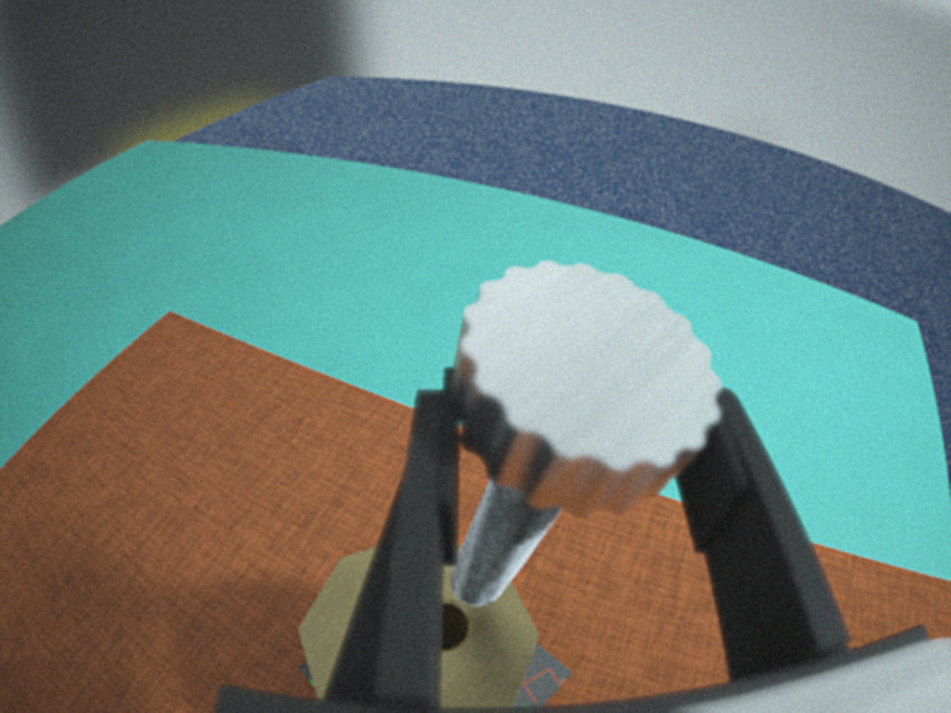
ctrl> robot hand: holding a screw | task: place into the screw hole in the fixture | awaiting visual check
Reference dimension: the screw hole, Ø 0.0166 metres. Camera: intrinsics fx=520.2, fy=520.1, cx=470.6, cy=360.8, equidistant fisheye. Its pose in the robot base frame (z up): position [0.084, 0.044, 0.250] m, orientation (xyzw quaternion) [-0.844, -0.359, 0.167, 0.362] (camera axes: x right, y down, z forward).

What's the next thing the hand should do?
Swing the screw's upper end 10 deg left and 6 deg away from the camera, pivoting on its lower end. Move the screw 1.2 cm left and 0.6 cm toward the camera. Then push it straight in.
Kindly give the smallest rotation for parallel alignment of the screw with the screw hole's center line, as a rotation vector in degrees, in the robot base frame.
[4, -11, 0]
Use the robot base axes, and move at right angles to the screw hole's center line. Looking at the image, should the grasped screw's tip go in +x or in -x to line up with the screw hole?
-x
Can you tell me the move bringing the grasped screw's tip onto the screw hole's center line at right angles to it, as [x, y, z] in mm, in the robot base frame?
[-2.2, -12.7, 0.0]
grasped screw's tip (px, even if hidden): (475, 582)
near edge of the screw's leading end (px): (478, 605)
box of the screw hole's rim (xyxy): [417, 601, 468, 648]
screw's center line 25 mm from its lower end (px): (492, 553)
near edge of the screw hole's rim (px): (445, 648)
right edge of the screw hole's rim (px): (468, 621)
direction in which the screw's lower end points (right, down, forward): [-0.16, 0.66, 0.73]
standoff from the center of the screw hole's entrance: 1.9 cm
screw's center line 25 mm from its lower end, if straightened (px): (474, 545)
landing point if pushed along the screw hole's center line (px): (476, 604)
